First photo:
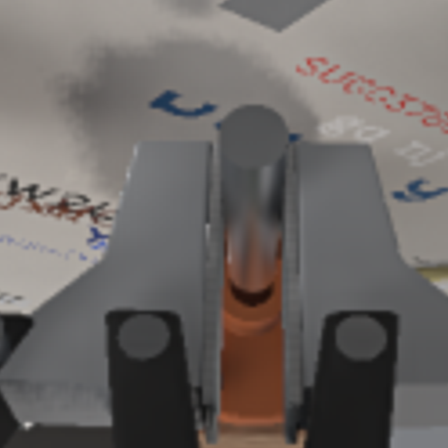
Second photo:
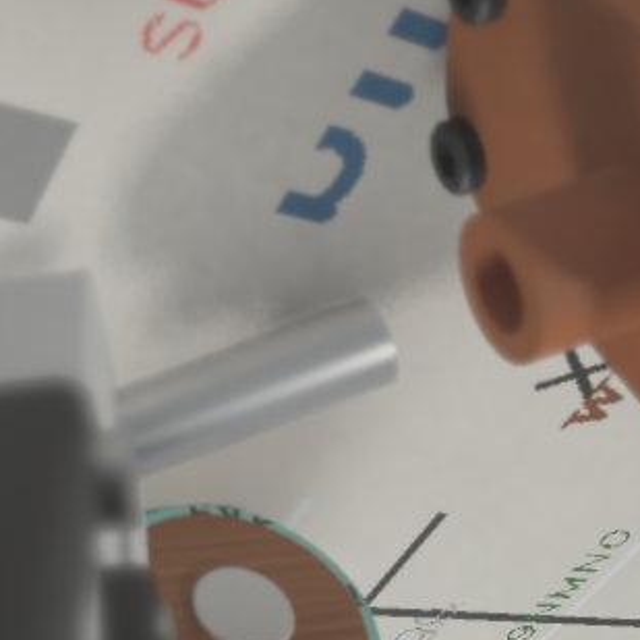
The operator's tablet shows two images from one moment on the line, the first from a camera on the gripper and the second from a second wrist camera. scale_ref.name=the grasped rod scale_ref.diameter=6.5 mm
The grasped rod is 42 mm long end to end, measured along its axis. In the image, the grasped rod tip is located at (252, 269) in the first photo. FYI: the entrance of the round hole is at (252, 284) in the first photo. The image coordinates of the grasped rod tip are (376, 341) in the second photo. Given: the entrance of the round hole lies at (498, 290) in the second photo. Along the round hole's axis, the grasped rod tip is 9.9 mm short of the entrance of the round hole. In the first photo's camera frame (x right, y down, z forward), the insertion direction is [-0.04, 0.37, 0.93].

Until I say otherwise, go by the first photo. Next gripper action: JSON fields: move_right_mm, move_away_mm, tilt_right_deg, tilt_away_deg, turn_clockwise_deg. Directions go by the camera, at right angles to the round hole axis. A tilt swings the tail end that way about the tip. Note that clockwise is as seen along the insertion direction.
{"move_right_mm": 0.2, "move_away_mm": 0.6, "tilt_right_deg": 2, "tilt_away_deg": 0, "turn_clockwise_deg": 0}
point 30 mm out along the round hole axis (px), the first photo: (261, 215)
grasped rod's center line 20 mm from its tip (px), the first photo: (252, 220)
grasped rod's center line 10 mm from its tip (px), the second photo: (247, 389)
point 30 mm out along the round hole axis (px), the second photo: (110, 423)
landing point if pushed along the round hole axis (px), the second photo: (502, 297)
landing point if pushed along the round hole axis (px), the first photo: (250, 288)
